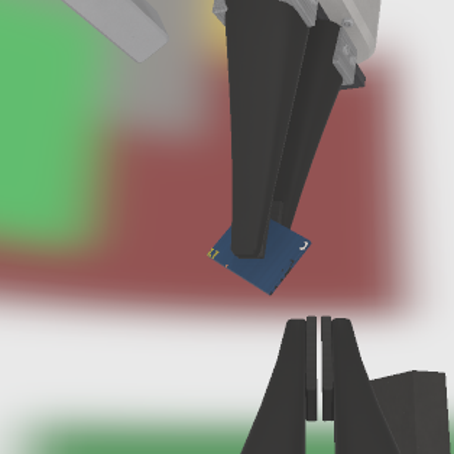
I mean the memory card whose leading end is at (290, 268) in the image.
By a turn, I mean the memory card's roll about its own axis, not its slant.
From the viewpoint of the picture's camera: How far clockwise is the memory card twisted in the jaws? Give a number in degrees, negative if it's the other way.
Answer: 14.0
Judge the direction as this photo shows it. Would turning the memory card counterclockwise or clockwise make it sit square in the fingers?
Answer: counterclockwise
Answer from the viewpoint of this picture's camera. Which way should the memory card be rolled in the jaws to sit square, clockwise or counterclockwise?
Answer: counterclockwise
